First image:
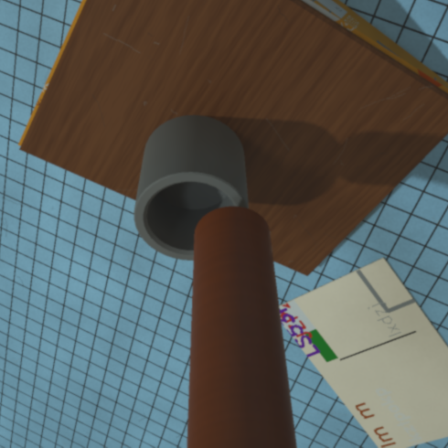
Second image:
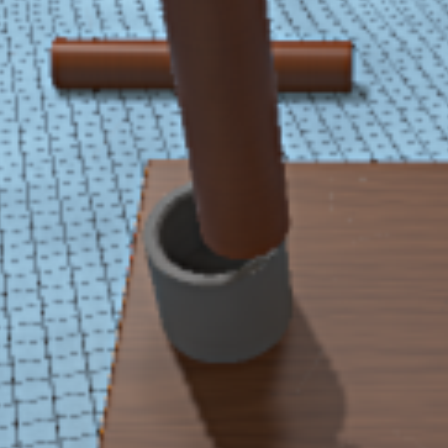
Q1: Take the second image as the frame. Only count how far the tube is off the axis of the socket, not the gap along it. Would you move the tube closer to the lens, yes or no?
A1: No
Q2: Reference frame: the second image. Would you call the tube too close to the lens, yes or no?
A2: Yes
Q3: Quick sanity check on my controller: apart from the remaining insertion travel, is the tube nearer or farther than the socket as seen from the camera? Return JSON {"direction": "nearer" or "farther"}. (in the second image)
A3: {"direction": "nearer"}
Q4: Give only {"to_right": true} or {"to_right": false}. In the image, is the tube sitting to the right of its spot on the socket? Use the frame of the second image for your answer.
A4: {"to_right": true}
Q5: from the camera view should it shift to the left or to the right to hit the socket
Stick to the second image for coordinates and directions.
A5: to the left
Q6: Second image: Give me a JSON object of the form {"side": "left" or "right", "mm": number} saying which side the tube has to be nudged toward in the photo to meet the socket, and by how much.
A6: {"side": "left", "mm": 7.1}
